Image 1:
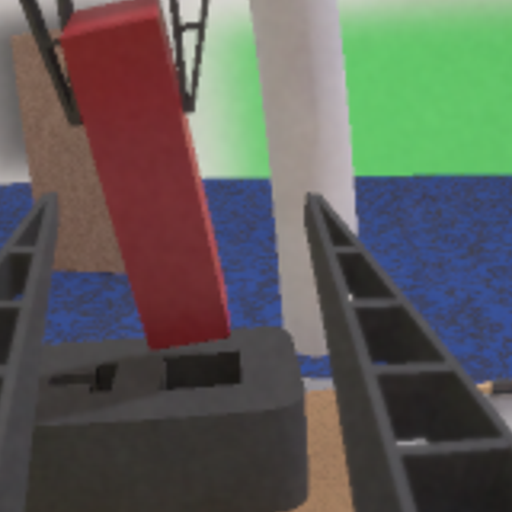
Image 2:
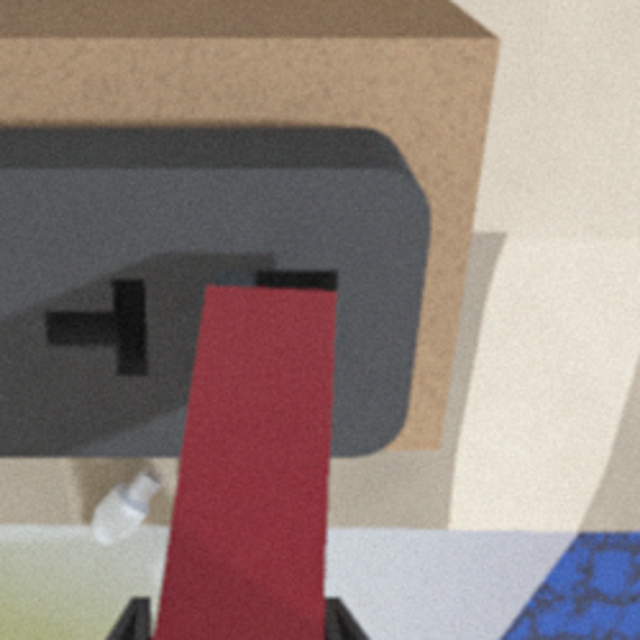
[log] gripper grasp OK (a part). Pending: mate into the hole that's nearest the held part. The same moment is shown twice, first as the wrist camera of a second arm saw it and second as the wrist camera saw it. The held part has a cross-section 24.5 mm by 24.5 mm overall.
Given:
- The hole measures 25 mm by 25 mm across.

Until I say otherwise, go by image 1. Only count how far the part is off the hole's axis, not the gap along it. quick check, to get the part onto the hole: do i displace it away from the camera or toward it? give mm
toward the camera, 4.0 mm

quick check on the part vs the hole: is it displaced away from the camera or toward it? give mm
away from the camera, 4.0 mm

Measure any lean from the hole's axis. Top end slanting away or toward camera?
toward

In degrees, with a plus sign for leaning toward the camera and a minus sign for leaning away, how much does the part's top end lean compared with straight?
+16°

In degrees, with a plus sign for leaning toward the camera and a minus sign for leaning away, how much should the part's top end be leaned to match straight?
-16°

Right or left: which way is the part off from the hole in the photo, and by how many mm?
Left, 1.8 mm

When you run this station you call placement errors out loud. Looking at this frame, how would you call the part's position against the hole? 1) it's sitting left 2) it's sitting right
1

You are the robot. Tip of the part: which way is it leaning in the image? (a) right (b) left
a
